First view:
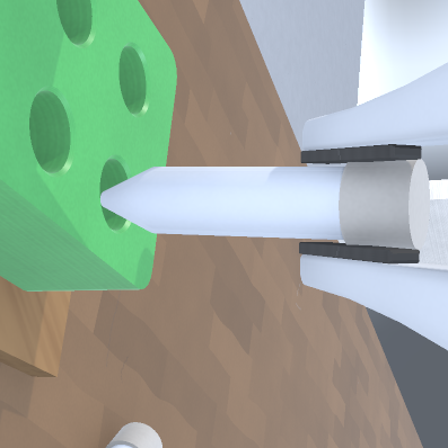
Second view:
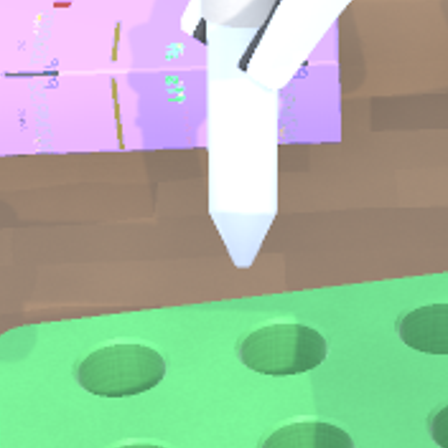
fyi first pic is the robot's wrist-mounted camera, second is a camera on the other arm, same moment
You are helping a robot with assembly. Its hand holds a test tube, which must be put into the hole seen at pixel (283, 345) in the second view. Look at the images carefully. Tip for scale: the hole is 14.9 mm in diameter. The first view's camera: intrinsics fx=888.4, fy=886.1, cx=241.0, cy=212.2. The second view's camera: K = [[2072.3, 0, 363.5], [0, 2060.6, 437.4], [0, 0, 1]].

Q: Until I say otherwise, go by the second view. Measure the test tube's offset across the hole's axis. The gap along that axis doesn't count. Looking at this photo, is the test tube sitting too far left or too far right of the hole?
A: It's sitting too far left.
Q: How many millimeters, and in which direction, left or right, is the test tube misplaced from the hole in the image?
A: 6 mm, left
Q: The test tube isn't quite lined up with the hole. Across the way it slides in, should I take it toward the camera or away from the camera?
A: toward
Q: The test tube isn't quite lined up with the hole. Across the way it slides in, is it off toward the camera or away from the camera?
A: away
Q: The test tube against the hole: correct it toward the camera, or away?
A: toward the camera
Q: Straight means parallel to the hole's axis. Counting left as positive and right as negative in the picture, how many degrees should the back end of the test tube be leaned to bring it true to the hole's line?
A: 4°
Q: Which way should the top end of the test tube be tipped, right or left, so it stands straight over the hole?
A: It should be tipped left.
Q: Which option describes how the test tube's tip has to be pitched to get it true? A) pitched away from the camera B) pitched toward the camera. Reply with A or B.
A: A
